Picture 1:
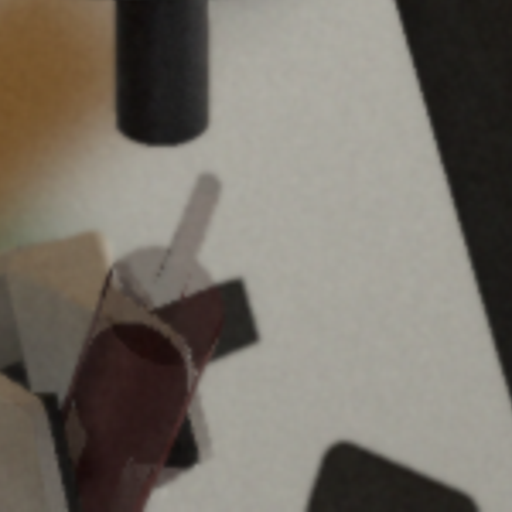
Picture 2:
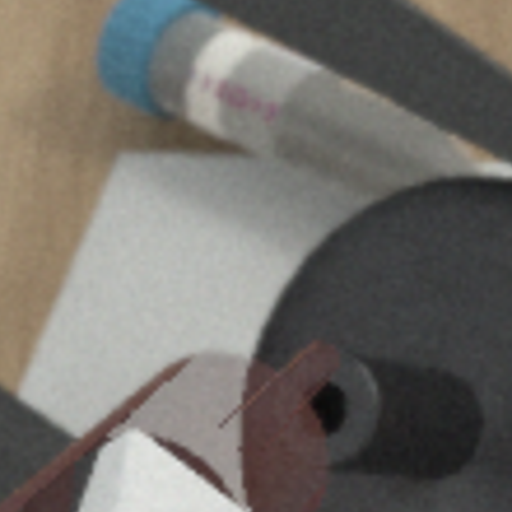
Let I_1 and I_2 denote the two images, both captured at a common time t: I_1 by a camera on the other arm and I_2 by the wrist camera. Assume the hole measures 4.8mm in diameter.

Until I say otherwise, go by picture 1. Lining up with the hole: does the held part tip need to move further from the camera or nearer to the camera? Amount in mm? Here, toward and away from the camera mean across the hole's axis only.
nearer, 2.1 mm
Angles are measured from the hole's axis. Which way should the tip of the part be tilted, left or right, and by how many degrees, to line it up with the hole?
Left, 14 degrees
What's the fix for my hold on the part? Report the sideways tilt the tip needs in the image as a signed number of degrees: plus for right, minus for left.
-14°
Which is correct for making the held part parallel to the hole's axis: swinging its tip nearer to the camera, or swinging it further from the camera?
further
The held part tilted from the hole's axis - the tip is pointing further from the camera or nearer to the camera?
nearer
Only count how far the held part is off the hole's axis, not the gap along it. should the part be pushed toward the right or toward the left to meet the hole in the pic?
toward the left
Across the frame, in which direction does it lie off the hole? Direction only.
right
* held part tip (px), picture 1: (209, 183)
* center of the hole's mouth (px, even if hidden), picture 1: (162, 125)
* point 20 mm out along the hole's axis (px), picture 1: (164, 295)
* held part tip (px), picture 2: (322, 358)
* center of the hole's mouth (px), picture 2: (323, 409)
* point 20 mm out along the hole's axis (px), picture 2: (191, 390)
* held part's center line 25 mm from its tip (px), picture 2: (211, 468)
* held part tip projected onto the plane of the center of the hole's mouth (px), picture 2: (371, 367)
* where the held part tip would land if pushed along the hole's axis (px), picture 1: (209, 115)
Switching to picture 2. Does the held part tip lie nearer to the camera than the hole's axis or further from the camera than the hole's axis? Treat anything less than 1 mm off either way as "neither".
nearer
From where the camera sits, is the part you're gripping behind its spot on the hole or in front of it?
In front
